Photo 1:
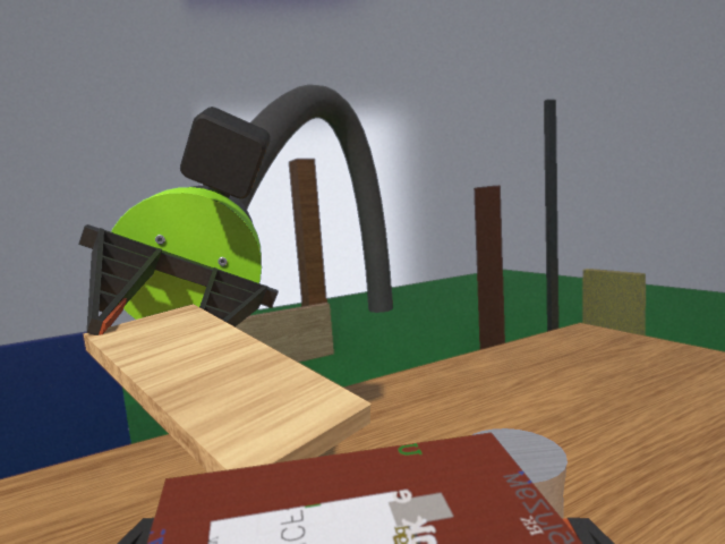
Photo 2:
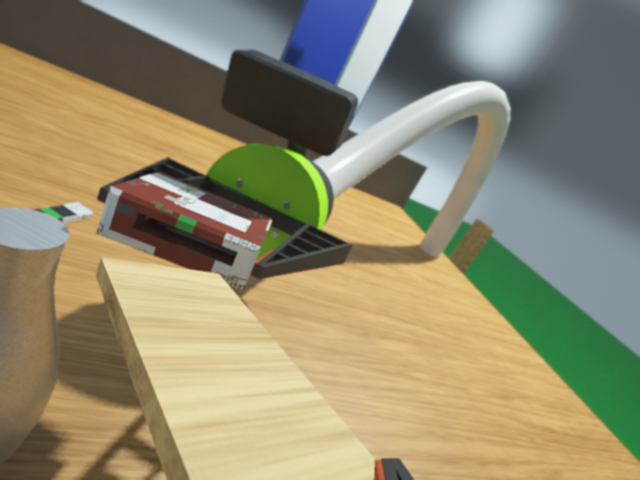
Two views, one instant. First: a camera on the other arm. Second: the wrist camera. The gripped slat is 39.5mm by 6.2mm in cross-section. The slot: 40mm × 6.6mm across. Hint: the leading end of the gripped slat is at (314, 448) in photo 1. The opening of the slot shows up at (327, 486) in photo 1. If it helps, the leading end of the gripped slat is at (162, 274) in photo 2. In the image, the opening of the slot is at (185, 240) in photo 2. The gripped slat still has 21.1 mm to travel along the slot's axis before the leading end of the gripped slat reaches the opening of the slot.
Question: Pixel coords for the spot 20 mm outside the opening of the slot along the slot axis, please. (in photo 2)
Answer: (168, 255)

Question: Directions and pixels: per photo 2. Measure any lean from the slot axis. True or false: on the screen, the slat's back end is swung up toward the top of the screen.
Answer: False

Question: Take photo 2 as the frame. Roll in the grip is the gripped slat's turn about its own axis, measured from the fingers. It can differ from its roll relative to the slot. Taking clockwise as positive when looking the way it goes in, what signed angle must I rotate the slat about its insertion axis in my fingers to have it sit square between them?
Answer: -28°

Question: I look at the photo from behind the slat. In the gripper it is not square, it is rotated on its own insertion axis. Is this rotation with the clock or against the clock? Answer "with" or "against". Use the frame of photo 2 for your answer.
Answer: with

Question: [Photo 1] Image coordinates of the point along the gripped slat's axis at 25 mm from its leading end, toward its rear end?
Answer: (253, 405)

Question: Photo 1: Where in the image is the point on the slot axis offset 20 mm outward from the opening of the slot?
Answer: (315, 426)

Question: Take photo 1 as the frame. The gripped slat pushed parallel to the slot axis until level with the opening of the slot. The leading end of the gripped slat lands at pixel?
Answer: (326, 516)

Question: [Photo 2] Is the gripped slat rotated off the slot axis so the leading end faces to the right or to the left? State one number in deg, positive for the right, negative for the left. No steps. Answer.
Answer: -32

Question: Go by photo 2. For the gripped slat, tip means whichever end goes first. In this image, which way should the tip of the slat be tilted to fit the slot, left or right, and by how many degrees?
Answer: Right, 32 degrees

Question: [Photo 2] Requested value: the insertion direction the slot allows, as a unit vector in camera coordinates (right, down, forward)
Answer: [-0.04, -0.27, 0.96]

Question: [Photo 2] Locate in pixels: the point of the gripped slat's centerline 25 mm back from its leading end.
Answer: (186, 312)

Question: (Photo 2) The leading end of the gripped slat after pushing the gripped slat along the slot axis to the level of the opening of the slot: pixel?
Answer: (181, 255)

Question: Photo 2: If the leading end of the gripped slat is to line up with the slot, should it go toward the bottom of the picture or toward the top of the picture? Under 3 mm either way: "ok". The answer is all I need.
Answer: up

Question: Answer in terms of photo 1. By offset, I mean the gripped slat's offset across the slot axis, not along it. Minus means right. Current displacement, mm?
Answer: 1.2 mm

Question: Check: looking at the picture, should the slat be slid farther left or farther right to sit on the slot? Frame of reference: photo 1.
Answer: Farther right

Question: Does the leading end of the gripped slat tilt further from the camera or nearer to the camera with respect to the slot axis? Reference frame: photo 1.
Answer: further

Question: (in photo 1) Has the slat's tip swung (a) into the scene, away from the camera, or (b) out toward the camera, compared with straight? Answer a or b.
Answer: a
